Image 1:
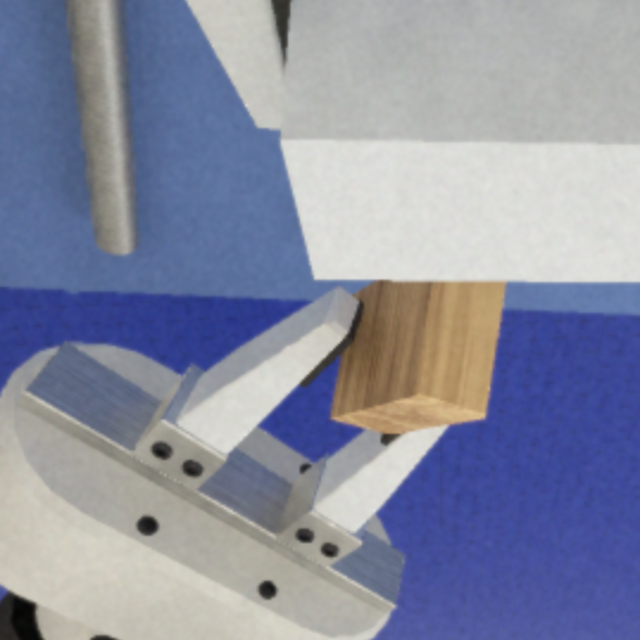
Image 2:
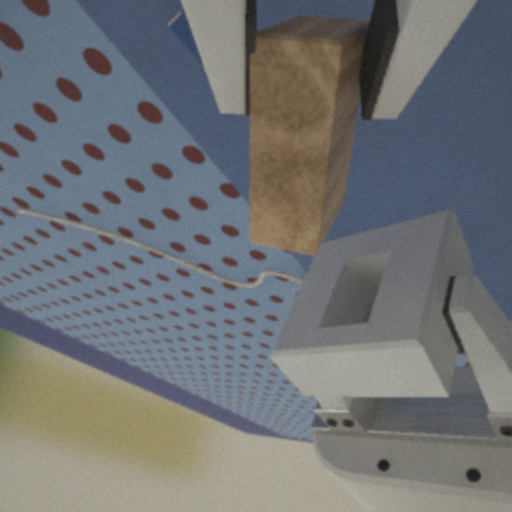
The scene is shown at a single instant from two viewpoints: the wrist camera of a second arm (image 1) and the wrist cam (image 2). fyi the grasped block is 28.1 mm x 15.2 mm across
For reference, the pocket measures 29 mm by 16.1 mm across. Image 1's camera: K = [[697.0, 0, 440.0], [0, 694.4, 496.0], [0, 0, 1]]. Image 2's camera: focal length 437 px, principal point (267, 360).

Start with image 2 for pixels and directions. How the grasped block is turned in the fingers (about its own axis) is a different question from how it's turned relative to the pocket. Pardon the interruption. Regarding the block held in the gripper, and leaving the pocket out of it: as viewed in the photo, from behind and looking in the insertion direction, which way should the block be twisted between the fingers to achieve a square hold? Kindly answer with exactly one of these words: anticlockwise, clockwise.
anticlockwise
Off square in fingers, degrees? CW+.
+20.0°
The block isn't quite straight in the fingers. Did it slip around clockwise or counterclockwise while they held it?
It slipped around clockwise, 20.0 degrees.
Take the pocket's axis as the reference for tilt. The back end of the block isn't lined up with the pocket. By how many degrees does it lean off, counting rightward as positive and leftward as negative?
+33.8°
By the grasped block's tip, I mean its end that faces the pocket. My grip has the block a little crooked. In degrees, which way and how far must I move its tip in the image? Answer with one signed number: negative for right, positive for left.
-33.8°
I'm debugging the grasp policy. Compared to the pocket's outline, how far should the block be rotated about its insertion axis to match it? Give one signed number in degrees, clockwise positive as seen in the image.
5.9°
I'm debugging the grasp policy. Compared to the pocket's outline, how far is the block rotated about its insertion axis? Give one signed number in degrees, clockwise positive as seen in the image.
-5.9°
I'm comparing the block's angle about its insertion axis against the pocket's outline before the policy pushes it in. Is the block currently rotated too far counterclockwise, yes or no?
Yes.
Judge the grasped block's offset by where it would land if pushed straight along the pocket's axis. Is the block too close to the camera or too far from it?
Too close
